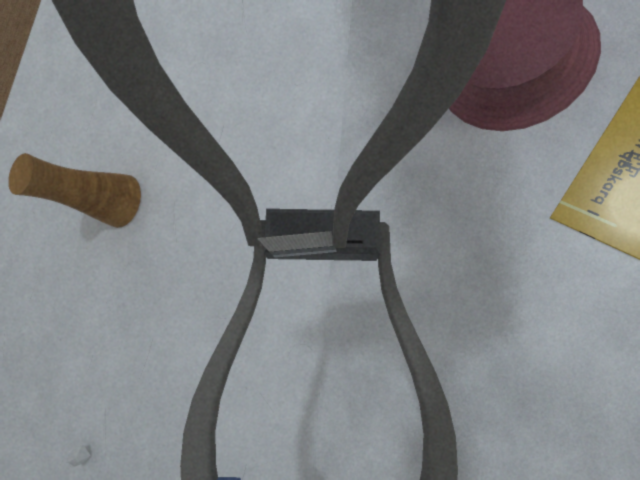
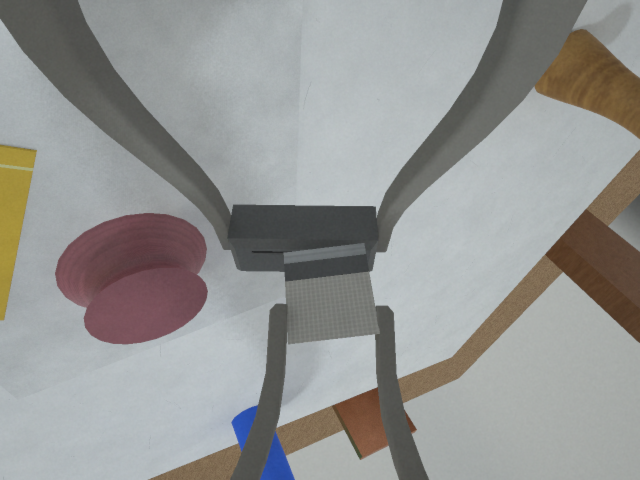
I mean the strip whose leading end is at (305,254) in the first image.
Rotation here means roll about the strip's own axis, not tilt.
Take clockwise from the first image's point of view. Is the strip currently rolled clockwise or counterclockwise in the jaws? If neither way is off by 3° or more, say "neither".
counterclockwise
